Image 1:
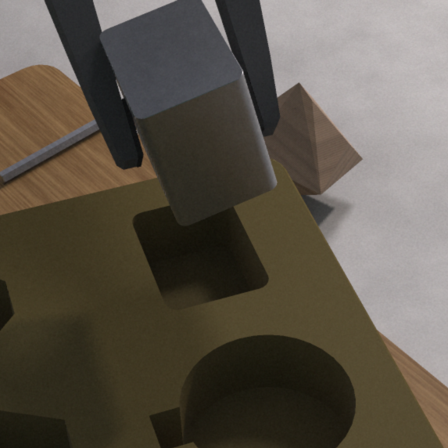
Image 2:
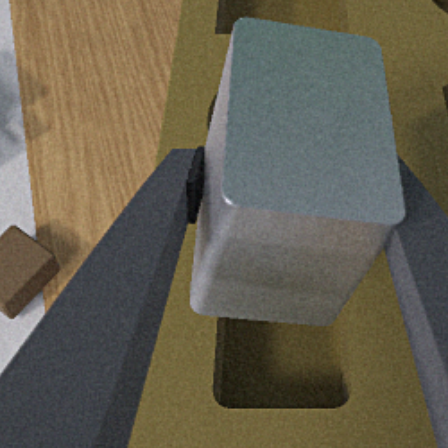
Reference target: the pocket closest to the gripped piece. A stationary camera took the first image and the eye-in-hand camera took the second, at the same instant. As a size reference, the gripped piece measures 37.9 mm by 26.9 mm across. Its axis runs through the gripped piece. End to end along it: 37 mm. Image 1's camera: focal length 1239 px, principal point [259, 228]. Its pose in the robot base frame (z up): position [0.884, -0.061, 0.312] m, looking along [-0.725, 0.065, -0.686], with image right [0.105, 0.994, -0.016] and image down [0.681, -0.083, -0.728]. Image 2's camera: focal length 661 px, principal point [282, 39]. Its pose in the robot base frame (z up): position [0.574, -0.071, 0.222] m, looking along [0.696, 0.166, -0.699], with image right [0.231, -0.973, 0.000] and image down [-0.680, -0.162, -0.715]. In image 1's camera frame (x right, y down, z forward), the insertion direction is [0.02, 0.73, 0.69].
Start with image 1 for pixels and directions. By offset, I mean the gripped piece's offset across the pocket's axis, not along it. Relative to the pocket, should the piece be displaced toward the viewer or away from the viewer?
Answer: Away from the viewer

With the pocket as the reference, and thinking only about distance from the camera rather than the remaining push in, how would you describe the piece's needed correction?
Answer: Further from the camera

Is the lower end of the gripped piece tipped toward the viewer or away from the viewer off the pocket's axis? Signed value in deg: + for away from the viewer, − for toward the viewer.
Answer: +3

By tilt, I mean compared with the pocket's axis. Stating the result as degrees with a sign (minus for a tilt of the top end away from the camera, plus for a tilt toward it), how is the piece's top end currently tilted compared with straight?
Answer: +3°

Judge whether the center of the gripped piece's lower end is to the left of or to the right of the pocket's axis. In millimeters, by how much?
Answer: 3.8 mm right

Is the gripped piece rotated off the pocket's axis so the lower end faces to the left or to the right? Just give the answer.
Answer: Right

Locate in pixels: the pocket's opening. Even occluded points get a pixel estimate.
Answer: [198, 249]

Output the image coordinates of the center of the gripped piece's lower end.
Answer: [207, 161]

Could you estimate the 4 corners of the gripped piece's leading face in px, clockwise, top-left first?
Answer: [139, 138], [232, 100], [280, 186], [180, 229]

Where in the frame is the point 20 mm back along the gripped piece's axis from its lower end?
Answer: [186, 105]

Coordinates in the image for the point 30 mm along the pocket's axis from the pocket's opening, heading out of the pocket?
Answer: [192, 166]

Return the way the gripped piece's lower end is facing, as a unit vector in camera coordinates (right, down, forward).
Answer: [0.22, 0.66, 0.71]

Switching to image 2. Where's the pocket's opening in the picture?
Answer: [281, 311]

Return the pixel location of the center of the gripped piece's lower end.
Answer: [265, 224]

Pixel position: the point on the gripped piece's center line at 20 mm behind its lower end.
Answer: [288, 167]

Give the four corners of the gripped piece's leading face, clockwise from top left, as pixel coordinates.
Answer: [206, 137], [327, 153], [337, 327], [187, 314]

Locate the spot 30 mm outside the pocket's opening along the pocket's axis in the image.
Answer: [281, 246]

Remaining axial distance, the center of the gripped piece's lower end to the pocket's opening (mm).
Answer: 33.2 mm

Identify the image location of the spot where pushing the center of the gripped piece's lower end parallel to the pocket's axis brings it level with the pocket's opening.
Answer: [268, 298]

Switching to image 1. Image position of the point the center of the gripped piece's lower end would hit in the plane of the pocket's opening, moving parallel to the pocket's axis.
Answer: [212, 253]

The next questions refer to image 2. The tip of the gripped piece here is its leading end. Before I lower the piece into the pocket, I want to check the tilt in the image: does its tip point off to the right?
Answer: No

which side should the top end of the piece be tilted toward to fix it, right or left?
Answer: left
